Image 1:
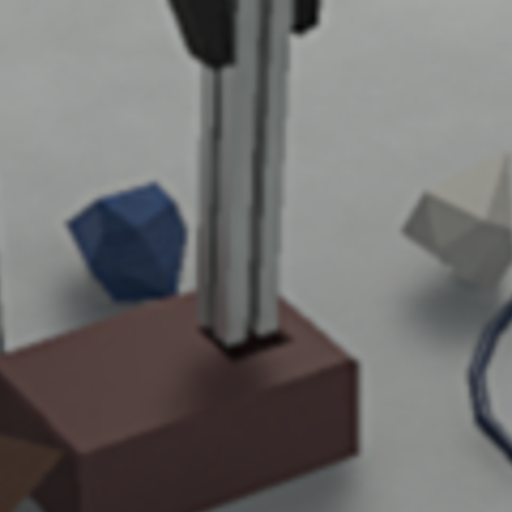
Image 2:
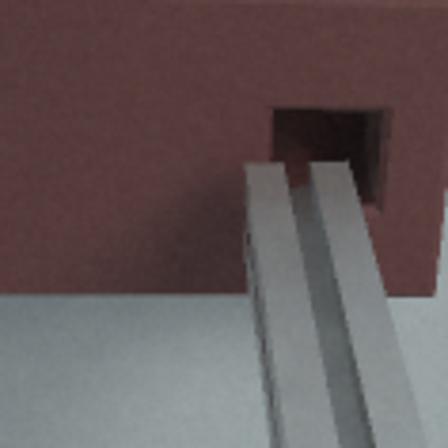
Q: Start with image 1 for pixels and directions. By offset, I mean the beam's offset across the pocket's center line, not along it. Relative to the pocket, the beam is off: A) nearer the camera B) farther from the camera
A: A
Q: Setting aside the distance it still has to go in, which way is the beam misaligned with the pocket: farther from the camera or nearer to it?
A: Nearer
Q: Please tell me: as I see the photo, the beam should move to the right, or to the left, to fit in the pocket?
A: To the right
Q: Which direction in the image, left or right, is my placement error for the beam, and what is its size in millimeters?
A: Left, 2.2 mm
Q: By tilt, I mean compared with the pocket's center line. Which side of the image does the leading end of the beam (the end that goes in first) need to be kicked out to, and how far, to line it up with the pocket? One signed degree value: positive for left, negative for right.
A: -2°
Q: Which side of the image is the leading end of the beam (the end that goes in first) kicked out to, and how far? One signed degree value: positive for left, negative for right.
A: 2°
